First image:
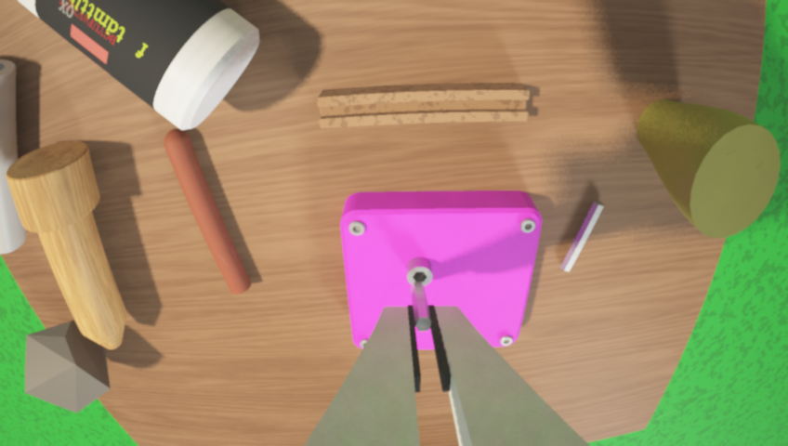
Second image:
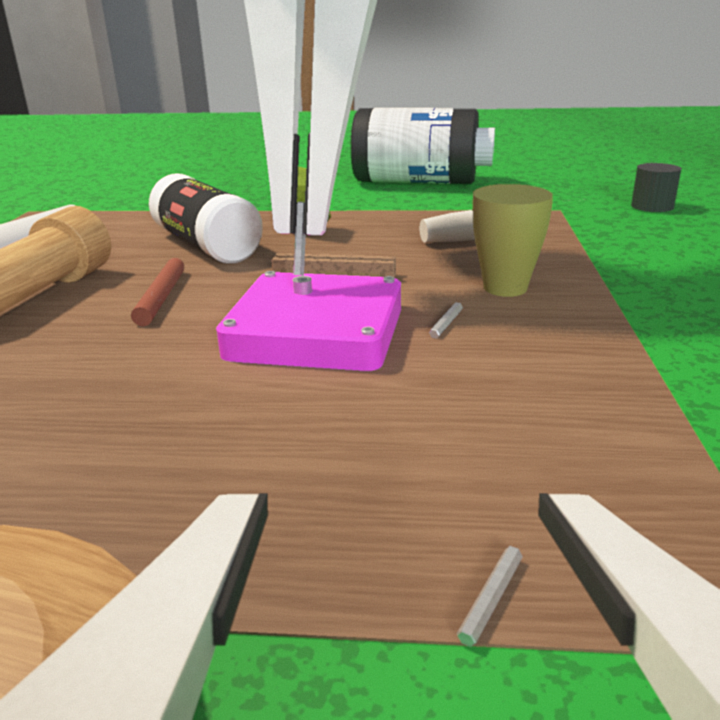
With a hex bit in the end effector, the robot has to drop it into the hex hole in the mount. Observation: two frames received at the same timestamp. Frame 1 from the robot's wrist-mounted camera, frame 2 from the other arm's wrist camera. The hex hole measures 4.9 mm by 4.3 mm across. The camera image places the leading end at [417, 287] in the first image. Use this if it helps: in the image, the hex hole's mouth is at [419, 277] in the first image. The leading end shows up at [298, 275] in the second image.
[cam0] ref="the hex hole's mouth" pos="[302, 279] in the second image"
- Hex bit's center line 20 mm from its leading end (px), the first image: [421, 310]
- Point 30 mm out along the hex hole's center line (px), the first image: [424, 343]
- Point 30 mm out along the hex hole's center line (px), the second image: [297, 211]
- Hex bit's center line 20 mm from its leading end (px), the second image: [300, 228]
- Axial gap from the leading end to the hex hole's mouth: 2.6 mm
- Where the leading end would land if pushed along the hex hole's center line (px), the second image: [298, 281]
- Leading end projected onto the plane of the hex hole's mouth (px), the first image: [417, 282]

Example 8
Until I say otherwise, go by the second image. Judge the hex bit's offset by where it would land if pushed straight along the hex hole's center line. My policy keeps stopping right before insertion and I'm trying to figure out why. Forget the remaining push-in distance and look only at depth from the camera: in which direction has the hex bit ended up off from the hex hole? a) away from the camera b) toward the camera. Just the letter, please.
b

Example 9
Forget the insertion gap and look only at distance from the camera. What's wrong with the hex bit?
Too close to the camera.

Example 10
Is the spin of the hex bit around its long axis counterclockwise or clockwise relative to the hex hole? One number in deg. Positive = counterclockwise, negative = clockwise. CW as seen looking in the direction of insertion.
-1

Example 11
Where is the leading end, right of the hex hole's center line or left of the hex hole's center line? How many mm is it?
1.5 mm left

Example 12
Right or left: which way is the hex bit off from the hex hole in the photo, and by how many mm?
Left, 1.5 mm

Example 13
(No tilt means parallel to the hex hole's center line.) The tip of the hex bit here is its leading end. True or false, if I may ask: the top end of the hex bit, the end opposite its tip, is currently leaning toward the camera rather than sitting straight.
False

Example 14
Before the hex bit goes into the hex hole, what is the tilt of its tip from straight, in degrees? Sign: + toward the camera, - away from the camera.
+20°

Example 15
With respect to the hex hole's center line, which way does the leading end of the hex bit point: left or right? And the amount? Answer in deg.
7 degrees left

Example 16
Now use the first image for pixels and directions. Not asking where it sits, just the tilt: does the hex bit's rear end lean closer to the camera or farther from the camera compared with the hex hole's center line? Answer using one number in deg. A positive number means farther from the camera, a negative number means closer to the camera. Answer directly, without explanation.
-21

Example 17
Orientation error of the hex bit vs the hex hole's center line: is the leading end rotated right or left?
Left

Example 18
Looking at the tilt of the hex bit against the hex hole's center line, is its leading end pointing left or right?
Left
